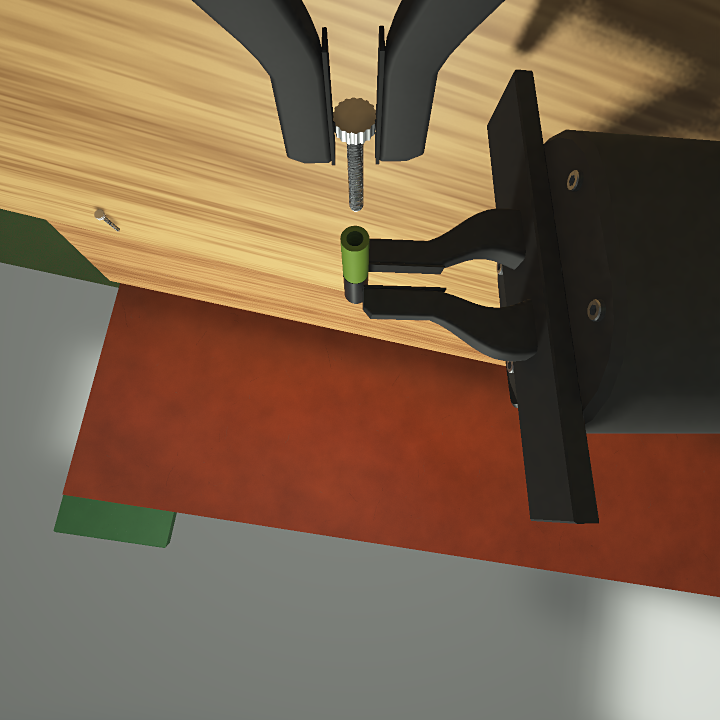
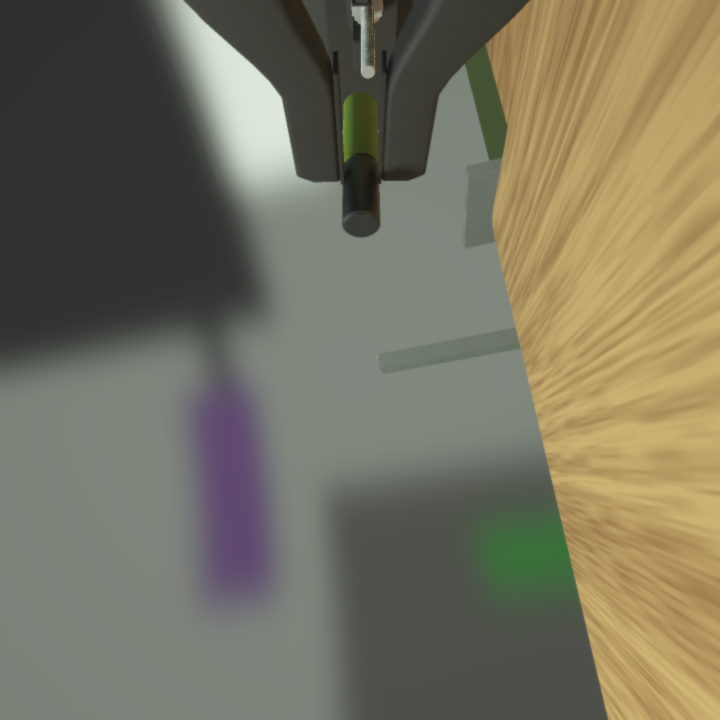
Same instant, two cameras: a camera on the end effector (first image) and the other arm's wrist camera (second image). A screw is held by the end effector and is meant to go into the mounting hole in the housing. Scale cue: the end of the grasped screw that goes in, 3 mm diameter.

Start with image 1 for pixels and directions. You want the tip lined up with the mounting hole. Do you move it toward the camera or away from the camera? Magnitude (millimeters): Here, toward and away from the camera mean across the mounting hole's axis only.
toward, 2 mm
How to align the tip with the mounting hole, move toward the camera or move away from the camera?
toward
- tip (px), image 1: (356,205)
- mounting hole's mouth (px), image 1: (354,238)
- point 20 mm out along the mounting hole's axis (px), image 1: (353,182)
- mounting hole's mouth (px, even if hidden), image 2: (360,107)
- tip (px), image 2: (368,72)
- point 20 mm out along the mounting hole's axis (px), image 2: (359,44)
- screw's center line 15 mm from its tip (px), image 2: (367,28)
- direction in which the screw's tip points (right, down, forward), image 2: [0.00, 0.90, -0.43]
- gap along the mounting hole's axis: 10 mm
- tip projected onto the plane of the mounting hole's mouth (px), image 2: (368,105)
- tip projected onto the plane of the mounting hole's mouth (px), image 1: (356,231)
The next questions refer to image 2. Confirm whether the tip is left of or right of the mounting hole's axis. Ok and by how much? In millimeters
right, 2 mm
